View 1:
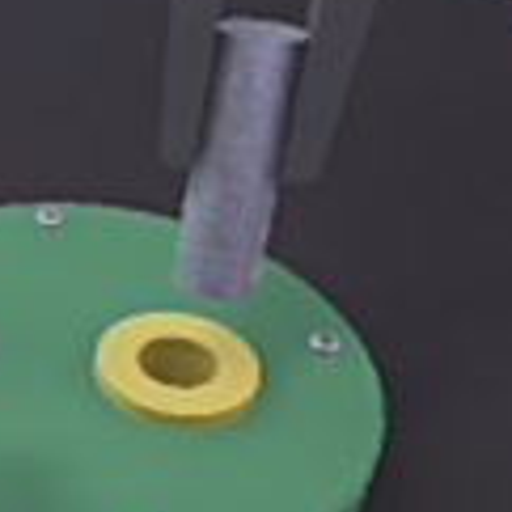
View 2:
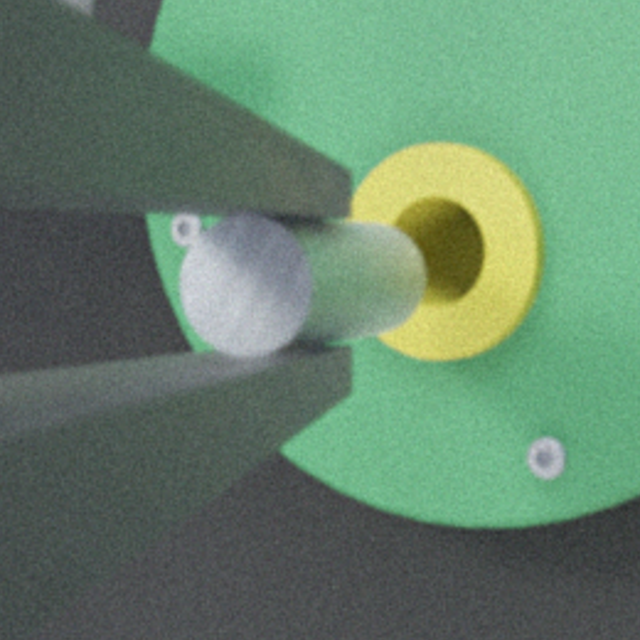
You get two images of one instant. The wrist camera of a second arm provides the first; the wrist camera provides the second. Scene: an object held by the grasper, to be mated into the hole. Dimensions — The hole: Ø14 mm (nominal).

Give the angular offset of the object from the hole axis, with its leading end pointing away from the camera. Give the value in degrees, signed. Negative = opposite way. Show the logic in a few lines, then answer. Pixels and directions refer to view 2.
Leading end at (371, 278)
30 mm back along its center line: (280, 283)
If it were straight, that would be at (226, 284)
The difference has a component of 50.9 px towards the camera
At about 8.55 px/mm, that's 50.9 / 8.55 = 6.0 mm
Its rear end leans asin(6.0 / 30) = 12° that way, so its leading end points away from the camera
So: 12
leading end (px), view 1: (213, 283)
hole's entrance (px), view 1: (177, 361)
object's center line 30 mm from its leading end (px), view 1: (249, 94)
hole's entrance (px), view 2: (435, 251)
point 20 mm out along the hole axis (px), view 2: (357, 252)
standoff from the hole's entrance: 16.5 mm
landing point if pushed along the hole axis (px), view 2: (434, 276)
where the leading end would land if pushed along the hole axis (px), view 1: (196, 364)
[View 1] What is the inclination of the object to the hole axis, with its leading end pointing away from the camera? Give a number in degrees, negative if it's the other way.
-11
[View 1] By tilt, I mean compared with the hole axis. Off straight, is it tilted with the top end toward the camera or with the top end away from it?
Top away
